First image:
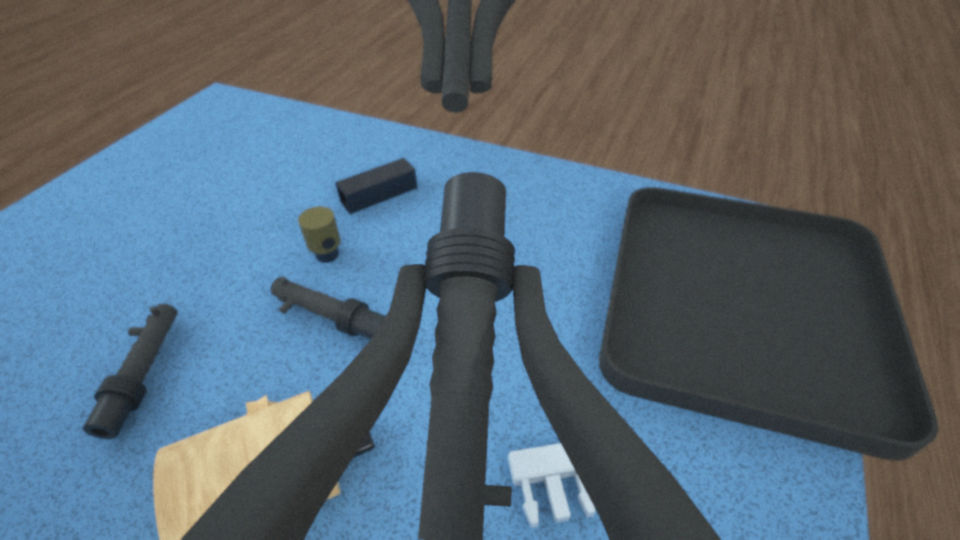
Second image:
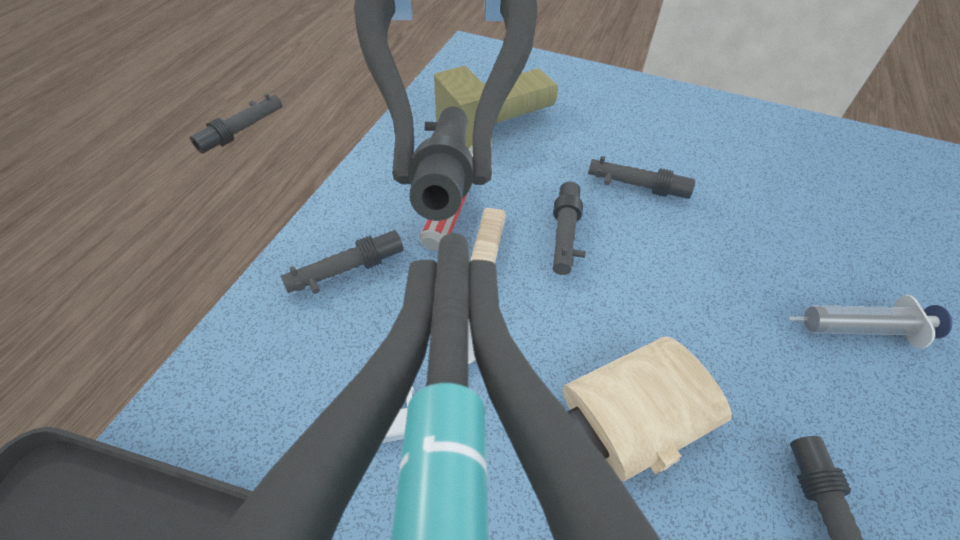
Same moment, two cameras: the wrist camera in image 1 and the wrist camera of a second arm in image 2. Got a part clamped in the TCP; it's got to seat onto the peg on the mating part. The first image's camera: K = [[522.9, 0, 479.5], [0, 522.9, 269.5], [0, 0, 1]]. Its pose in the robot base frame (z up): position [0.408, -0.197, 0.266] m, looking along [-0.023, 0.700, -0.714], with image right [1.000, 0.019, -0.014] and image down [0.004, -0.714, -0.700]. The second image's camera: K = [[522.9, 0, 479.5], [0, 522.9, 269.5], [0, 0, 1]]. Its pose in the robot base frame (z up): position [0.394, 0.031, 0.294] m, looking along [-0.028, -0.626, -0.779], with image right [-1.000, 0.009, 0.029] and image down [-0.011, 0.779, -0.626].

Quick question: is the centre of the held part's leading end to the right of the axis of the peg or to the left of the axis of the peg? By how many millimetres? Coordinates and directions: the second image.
Left, 6.2 mm

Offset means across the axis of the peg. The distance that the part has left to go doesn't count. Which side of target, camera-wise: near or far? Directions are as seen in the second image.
Far.

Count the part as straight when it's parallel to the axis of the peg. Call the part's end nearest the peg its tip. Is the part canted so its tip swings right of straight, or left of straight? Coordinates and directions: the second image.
Left

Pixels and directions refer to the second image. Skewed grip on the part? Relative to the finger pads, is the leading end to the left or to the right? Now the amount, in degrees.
Left, 2.4°

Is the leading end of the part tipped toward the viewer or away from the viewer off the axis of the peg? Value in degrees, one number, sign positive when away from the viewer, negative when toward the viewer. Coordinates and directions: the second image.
-2.0

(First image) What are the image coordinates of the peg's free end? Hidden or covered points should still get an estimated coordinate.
[455, 102]

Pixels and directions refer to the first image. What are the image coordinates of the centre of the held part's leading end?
[475, 189]

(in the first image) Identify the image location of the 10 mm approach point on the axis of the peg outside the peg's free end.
[453, 129]

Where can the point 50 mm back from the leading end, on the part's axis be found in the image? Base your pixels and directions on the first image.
[461, 380]

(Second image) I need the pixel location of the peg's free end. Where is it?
[453, 245]

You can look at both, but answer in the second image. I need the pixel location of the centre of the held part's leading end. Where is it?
[435, 197]

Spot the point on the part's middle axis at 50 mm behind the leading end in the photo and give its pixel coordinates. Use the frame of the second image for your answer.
[448, 144]

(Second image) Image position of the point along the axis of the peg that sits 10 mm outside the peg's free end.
[454, 226]

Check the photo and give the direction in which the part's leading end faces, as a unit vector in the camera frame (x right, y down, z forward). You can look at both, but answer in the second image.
[-0.02, 0.53, -0.85]

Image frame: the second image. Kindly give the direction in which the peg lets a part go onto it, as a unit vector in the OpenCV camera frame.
[0.02, 0.56, -0.83]

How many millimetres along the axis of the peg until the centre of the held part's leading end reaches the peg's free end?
29.6 mm

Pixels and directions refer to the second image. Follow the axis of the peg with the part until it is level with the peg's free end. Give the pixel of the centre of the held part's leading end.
[429, 249]

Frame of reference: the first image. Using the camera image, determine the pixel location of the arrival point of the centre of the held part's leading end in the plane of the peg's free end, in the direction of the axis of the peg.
[477, 105]
